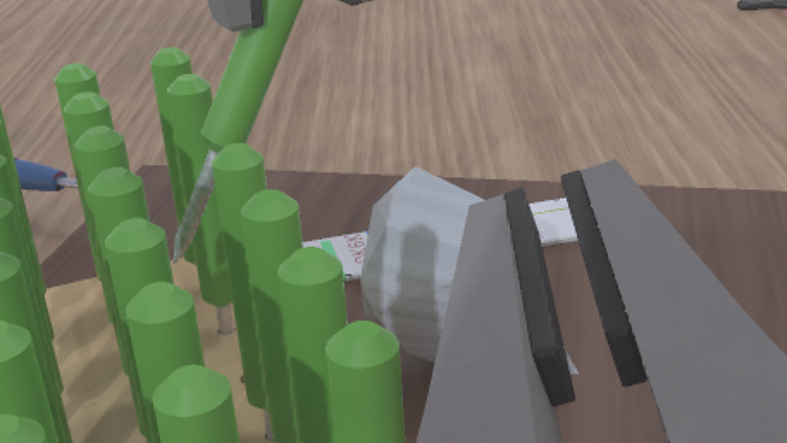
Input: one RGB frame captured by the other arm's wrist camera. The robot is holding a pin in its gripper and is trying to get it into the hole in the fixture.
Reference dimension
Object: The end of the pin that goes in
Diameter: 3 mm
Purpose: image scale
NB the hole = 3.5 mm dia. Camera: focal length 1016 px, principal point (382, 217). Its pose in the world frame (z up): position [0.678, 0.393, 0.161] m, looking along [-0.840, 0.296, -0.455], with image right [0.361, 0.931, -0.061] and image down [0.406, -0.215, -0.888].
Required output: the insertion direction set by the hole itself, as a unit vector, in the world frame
[0.00, 0.00, -1.00]
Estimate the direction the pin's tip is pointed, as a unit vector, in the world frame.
[-0.01, -0.48, -0.88]
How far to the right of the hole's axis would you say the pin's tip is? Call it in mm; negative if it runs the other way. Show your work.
Tip at (174, 263), hole at (249, 378)
Gap along the axis ≈ 26.1 mm
Pushed straight in, it lands at (195, 385)
Its miss has a component of 53.6 px left
Scale that way ≈ 5.46 px/mm
Offset = 53.6 / 5.46 = 9.8 mm
Answer: -9.8
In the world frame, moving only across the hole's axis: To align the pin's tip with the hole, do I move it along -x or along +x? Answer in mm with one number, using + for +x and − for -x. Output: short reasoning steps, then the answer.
Move right ≈ 9.8 mm, along [0.14, 0.99, 0.00]
Move to the far side ≈ -0.9 mm, along [-0.99, 0.14, 0.00]
x: 9.8 × 0.14 + -0.9 × -0.99 = 2.3 mm
Answer: +2.3
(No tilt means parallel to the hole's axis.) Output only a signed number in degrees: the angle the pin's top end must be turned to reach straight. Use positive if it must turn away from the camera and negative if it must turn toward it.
-4
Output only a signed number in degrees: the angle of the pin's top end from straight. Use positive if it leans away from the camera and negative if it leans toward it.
4
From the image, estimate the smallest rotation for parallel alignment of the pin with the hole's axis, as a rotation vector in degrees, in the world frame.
[29, -1, 0]
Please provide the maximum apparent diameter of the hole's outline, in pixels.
19 px
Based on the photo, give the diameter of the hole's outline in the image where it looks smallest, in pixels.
11 px
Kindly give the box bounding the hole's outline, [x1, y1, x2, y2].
[239, 372, 258, 384]
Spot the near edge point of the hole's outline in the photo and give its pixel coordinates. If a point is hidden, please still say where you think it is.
(250, 383)
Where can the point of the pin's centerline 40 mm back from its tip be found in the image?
(257, 50)
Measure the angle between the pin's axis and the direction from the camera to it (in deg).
68°
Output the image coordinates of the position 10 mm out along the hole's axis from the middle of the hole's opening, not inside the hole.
(242, 333)
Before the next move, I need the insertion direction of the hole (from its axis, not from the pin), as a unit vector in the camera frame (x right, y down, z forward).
[0.06, 0.89, 0.46]
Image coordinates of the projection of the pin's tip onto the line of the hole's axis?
(231, 256)
